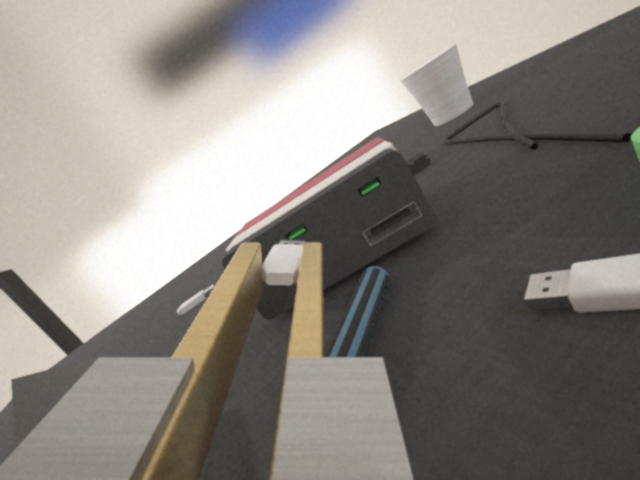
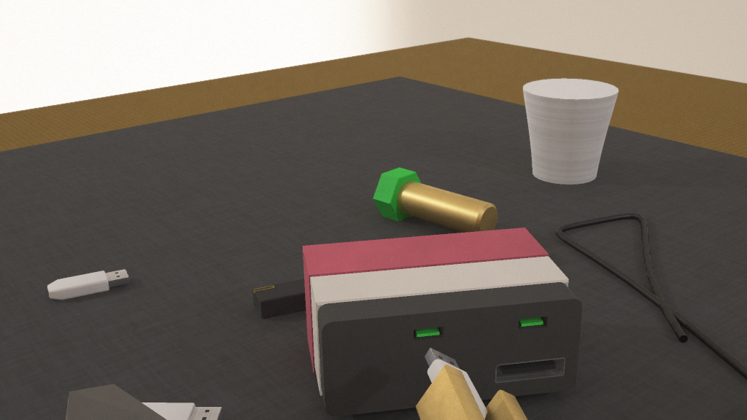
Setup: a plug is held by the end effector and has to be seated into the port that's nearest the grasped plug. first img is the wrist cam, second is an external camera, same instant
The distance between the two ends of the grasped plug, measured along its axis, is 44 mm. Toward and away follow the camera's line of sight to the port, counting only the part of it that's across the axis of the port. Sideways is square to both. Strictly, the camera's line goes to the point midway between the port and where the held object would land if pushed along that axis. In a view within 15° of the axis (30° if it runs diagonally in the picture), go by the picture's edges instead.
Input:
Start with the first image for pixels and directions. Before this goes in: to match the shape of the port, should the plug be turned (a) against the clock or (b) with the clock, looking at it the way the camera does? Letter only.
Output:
a

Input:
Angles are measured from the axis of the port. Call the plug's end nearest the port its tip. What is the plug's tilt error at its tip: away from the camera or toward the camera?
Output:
The tip is off by 2° away from the camera.

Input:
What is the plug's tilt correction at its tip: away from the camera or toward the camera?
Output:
The tip needs 2° toward the camera.

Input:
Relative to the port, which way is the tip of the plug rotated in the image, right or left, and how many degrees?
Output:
Right, 2 degrees
